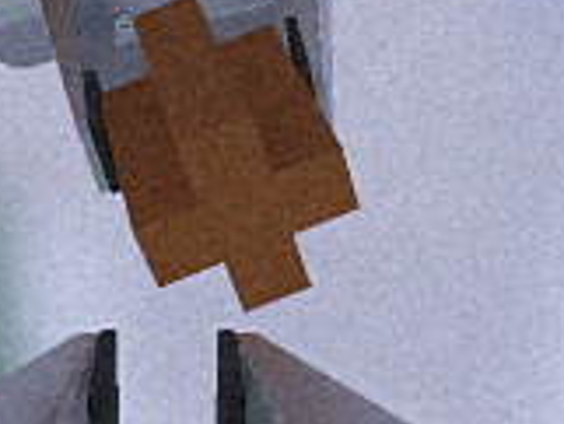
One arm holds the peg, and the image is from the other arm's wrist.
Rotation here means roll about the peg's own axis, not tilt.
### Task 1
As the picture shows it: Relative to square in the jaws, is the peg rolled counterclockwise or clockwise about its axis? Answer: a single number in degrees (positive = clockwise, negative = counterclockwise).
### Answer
-6
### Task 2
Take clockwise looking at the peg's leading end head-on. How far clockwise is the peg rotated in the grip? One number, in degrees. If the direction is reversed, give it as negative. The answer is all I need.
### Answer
-6
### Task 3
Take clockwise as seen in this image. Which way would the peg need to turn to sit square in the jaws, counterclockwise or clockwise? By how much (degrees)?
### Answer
Clockwise, 6 degrees
